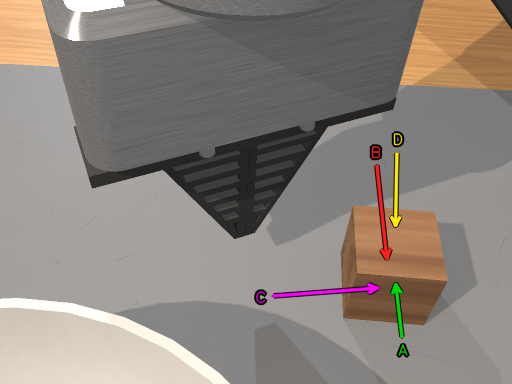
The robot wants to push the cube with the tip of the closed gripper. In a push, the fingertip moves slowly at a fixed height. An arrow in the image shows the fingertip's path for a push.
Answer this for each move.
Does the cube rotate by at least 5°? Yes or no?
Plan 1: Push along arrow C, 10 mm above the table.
Yes
